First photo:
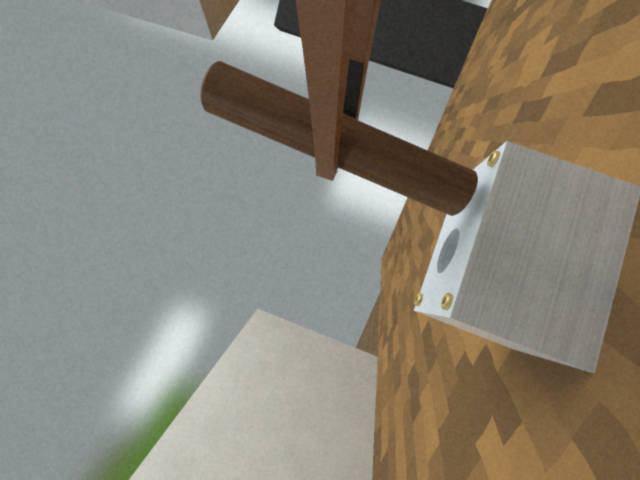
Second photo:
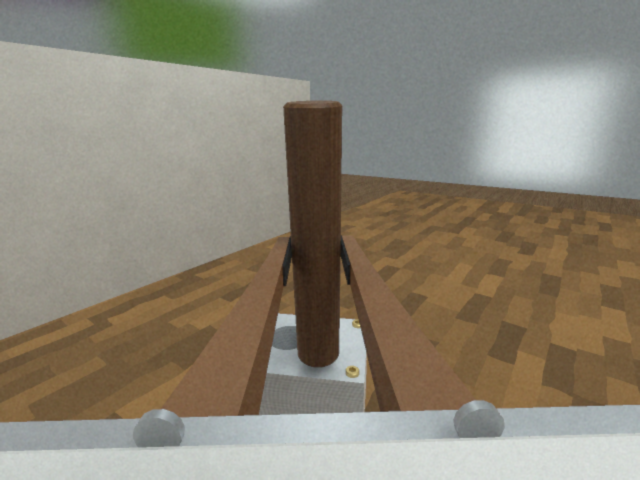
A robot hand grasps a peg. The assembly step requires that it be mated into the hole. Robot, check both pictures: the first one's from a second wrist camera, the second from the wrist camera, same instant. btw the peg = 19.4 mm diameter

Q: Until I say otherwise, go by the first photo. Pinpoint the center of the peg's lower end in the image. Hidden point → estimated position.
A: [464, 194]

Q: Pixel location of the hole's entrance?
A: [447, 250]

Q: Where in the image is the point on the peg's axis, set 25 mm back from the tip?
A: [407, 169]

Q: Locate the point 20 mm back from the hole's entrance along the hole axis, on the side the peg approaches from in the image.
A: [404, 234]

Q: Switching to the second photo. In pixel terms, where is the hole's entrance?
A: [288, 337]

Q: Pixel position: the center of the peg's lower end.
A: [318, 353]

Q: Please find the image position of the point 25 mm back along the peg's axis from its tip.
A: [317, 309]

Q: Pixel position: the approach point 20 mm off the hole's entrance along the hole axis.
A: [286, 303]

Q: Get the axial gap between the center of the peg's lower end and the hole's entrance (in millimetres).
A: 5.8 mm

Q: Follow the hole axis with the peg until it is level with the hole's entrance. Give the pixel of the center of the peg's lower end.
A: [318, 363]

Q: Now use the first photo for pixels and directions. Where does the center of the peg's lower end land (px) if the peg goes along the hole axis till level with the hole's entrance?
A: [478, 199]

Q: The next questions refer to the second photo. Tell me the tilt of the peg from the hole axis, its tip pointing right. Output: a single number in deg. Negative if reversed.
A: 0

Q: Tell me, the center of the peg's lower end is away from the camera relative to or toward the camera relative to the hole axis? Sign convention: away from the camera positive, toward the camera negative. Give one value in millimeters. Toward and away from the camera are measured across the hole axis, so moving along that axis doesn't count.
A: -22.3

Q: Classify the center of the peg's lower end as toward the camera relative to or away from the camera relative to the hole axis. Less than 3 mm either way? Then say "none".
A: Toward

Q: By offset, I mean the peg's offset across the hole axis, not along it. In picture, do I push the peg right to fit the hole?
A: No

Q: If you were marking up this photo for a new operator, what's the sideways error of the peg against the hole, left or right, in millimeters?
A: Right, 14.4 mm

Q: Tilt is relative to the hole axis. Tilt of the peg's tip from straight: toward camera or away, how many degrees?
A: Away, 6°

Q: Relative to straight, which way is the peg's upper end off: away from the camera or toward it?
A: Its upper end is off toward the camera.

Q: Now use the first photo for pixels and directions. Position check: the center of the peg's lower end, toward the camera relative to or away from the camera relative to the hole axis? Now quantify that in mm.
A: Toward, 11.3 mm

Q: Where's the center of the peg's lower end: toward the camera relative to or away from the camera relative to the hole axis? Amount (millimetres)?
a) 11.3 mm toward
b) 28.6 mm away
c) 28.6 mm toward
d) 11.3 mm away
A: a
